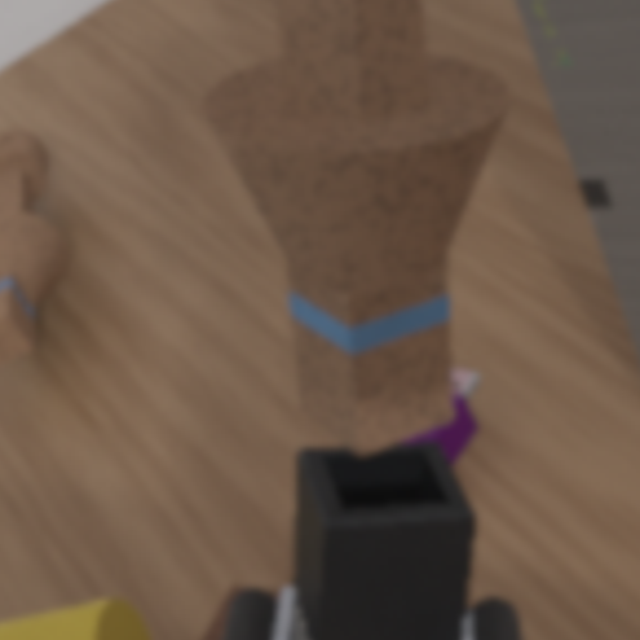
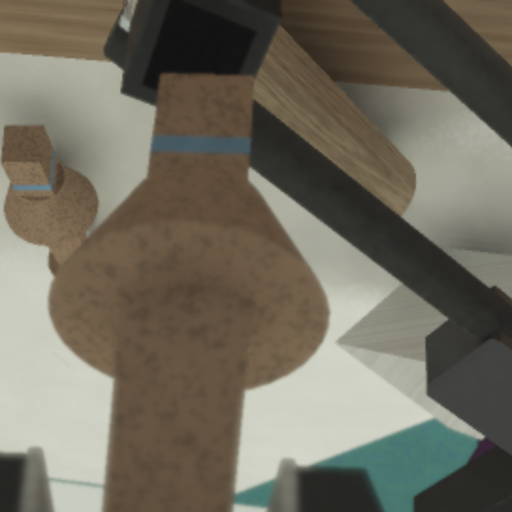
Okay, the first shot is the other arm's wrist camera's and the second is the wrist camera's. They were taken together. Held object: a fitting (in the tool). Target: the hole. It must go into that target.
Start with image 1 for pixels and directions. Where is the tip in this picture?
(376, 418)
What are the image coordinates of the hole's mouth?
(384, 478)
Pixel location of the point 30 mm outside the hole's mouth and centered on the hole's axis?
(406, 168)
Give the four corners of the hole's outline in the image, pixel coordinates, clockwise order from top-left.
(321, 455), (424, 449), (450, 503), (342, 510)
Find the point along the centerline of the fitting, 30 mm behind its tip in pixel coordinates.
(353, 89)
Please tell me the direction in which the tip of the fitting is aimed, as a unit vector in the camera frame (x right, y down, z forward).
[0.08, 0.84, 0.54]
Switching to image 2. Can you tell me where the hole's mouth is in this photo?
(197, 59)
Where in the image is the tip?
(206, 115)
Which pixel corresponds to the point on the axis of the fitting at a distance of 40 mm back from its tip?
(178, 410)
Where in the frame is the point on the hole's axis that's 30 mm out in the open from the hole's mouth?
(189, 224)
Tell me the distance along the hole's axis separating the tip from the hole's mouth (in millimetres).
7.5 mm
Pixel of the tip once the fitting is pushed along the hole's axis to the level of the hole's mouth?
(208, 79)
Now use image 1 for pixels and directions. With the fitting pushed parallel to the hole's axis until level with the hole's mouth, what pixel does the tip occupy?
(372, 490)
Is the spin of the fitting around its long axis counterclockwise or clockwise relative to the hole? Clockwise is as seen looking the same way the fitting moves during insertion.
counterclockwise
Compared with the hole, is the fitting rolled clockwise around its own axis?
no
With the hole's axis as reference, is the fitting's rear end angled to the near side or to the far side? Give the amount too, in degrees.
near side, 2°
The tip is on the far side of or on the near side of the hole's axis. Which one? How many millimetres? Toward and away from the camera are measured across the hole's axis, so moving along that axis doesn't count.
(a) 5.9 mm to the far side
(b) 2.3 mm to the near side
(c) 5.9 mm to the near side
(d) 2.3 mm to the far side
b
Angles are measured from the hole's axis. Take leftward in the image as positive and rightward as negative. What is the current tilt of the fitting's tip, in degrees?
-7°
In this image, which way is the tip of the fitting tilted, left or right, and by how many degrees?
Right, 7 degrees
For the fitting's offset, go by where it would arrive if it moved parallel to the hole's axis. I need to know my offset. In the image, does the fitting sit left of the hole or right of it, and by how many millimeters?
Left of it, 1.1 mm
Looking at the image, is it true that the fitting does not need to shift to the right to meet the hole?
No
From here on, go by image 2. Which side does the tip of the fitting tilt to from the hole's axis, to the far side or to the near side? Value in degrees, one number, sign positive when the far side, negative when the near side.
-7
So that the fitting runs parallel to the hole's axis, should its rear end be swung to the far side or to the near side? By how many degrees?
near side, 7°
